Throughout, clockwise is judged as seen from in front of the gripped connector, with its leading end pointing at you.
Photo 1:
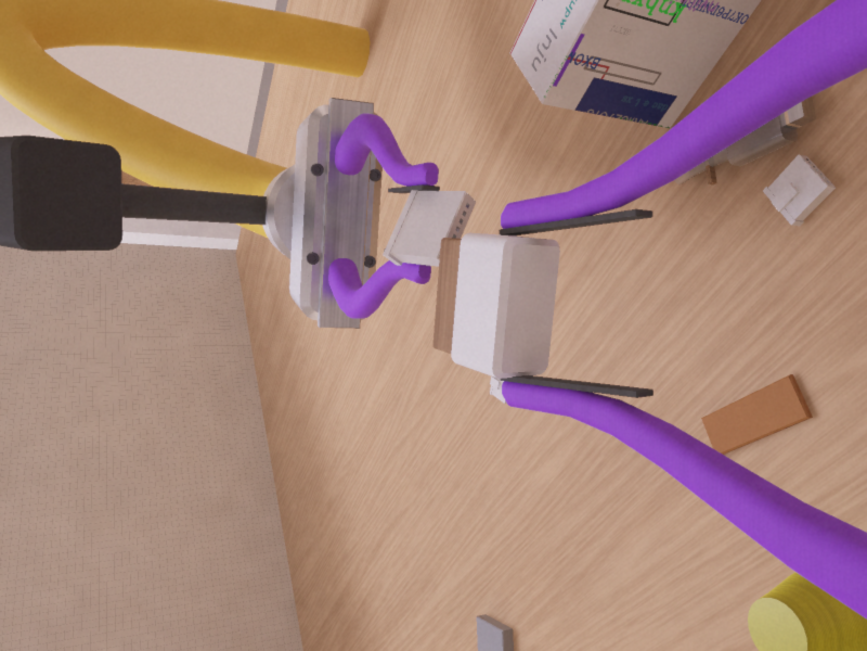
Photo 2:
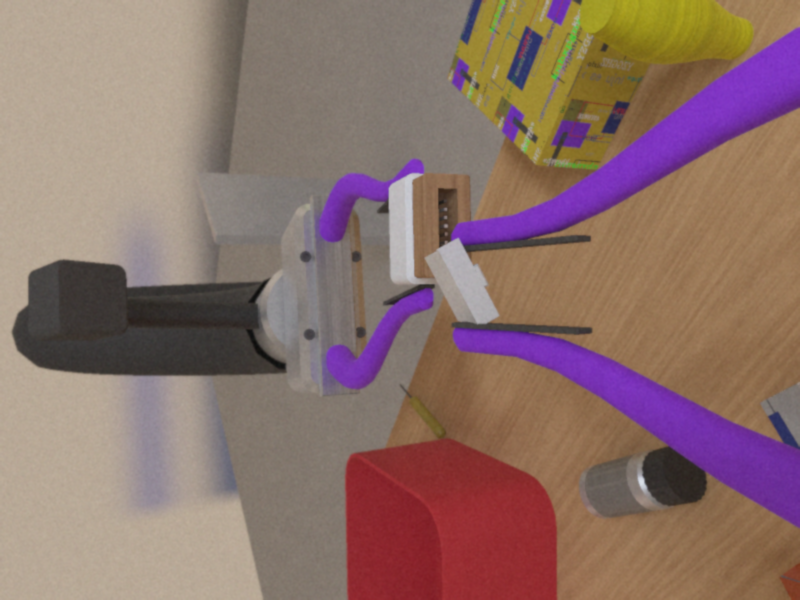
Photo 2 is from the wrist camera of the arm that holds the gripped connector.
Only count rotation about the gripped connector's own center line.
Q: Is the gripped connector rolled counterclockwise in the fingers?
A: No
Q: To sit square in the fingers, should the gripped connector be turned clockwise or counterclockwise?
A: Counterclockwise
